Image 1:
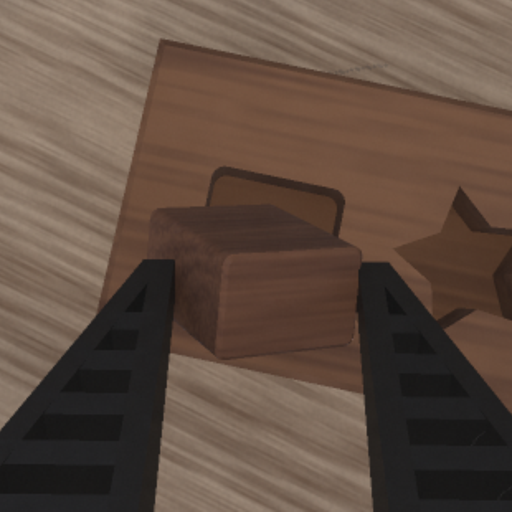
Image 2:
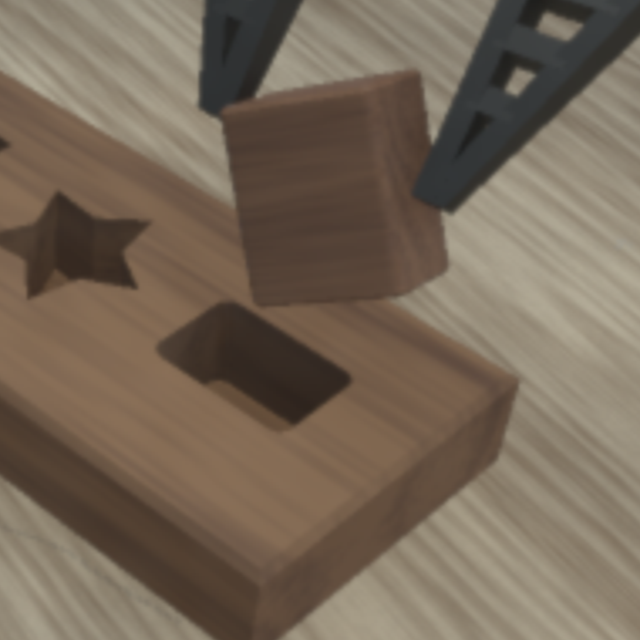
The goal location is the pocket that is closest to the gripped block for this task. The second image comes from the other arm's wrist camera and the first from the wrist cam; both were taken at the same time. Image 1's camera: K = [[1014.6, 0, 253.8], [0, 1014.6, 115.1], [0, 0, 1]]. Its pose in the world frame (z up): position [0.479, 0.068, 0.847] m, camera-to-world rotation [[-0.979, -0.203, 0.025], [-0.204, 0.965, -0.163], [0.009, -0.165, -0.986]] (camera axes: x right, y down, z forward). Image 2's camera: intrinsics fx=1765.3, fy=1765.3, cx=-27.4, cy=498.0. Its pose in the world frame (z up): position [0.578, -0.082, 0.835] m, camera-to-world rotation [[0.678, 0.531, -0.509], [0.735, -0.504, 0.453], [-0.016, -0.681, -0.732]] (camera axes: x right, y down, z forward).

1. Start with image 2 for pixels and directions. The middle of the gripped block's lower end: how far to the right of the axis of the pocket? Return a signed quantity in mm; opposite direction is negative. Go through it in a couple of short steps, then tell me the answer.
Bottom at (351, 290), pocket at (252, 363)
Gap along the axis ≈ 13.7 mm
Pushed straight in, it lands at (336, 371)
Its miss has a component of 83.5 px to the right
Scale that way ≈ 7.86 px/mm
Offset = 83.5 / 7.86 = 10.6 mm
So: 10.6

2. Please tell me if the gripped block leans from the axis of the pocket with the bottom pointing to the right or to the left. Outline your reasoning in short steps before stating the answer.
Bottom at (351, 290)
20 mm back along its center line: (324, 128)
If it were straight, that would be at (375, 156)
The difference has a component of 53.7 px to the left
At about 8.65 px/mm, that's 53.7 / 8.65 = 6.2 mm
Its tail end leans asin(6.2 / 20) = 18° that way, so its bottom points to the right
So: right

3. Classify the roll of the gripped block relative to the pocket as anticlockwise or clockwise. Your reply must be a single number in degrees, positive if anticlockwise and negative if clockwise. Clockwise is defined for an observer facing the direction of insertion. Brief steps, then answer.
Across its bottom, its midline runs from (281, 295) to (424, 284)
Matched to the pocket, that would run from (290, 291) to (416, 288)
So it's rolled about 11° anticlockwise
So: 11

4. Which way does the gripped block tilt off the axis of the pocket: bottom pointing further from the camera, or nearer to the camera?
nearer
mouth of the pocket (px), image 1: (271, 223)
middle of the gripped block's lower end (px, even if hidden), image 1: (210, 249)
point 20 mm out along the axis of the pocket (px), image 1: (274, 214)
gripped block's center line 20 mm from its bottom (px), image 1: (275, 292)
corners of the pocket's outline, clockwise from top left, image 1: (214, 163), (347, 191), (329, 283), (194, 255)
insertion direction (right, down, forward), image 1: [-0.01, 0.16, 0.99]
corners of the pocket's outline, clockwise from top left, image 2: (148, 349), (227, 296), (359, 378), (280, 437)
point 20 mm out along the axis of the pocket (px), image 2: (269, 242)
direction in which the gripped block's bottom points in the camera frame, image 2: [0.21, 0.94, 0.25]
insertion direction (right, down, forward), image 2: [0.02, 0.68, 0.73]
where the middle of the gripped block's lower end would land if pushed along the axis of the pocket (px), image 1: (213, 252)

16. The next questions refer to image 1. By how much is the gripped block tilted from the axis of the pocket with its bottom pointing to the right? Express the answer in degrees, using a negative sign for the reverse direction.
-28

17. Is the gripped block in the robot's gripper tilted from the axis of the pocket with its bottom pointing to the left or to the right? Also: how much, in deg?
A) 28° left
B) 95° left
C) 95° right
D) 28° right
A
